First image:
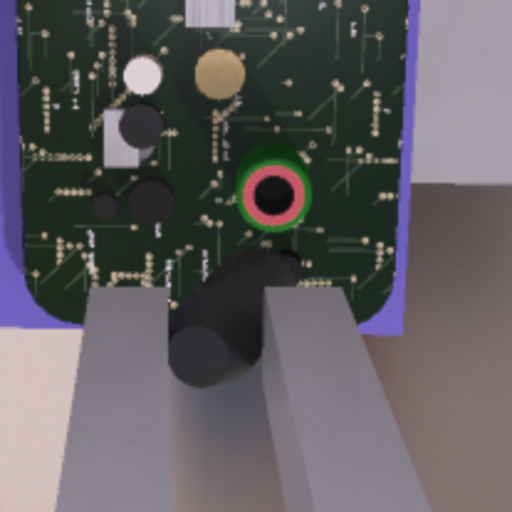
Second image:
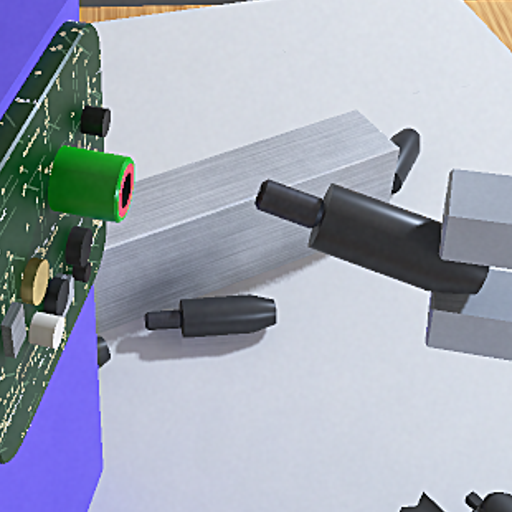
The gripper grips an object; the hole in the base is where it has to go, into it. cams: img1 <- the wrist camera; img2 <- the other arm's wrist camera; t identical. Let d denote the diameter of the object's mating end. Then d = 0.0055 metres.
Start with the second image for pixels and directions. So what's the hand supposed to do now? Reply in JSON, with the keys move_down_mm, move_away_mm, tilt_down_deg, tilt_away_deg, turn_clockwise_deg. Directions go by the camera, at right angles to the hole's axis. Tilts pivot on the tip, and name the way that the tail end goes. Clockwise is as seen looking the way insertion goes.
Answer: {"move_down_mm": 3.5, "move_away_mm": -4.3, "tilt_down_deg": -10, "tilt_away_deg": -9, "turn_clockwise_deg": 0}
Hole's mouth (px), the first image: (273, 195)
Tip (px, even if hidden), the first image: (273, 269)
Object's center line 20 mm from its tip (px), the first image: (238, 310)
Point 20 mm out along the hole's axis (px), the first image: (275, 227)
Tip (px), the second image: (258, 192)
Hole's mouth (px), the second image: (126, 190)
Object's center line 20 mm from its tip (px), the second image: (371, 234)
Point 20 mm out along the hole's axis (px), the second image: (242, 211)
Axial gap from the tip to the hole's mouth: 0.0216 m
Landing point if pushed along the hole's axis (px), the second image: (135, 171)
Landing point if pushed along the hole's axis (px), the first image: (271, 231)
